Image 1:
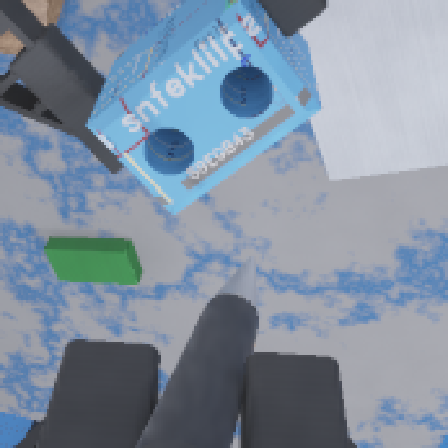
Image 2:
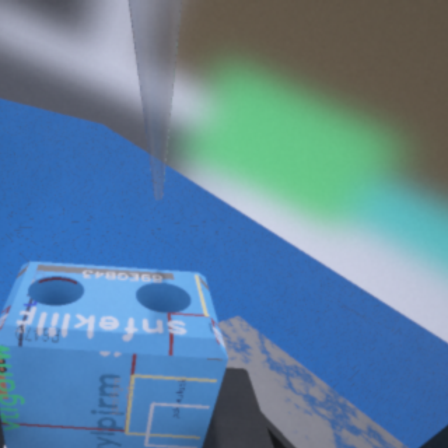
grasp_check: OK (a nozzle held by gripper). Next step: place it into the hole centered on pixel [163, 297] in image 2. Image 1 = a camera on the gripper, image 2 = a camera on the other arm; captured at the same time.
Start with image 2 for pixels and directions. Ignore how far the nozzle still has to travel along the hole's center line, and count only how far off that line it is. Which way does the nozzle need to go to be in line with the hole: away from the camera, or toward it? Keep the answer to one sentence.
It needs to go toward the camera.
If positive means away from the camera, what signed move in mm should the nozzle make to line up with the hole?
-23.4 mm
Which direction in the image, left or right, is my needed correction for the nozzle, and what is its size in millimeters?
Right, 3.3 mm
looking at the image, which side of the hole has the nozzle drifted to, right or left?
left
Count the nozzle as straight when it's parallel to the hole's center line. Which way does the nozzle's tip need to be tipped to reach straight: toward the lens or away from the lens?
Toward the lens, by 20°.
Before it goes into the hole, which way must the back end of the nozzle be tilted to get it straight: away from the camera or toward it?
The back end must be tilted 20° away from the camera.
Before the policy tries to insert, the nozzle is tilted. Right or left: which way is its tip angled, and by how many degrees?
Right, 6 degrees
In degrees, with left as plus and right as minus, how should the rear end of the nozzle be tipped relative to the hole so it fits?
-6°
